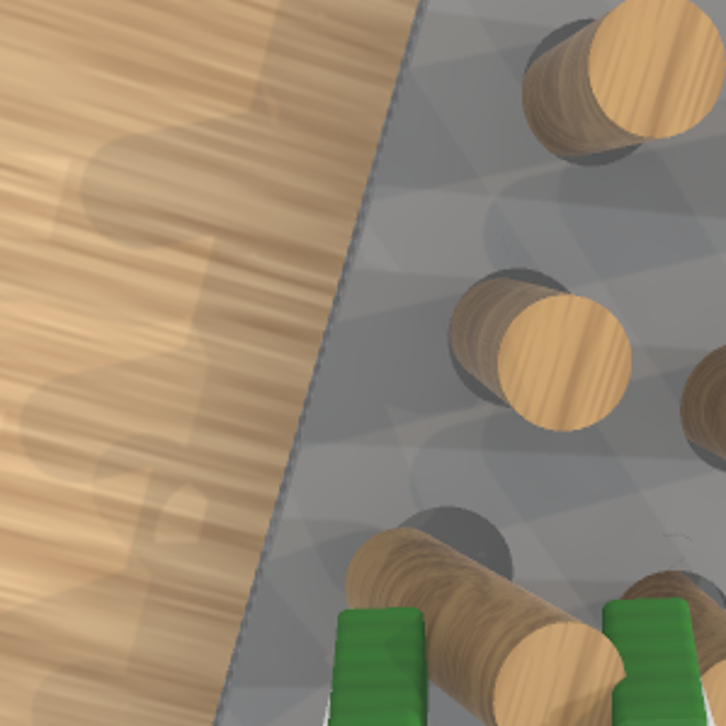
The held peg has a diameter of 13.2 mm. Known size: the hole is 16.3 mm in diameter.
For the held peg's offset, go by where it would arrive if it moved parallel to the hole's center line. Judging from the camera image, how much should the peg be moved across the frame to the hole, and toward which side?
5.9 mm toward the right
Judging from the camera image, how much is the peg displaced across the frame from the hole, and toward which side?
5.9 mm toward the left
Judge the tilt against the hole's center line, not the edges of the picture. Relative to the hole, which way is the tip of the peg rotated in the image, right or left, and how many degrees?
Left, 15 degrees
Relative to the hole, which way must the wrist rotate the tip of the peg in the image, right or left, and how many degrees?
Right, 15 degrees
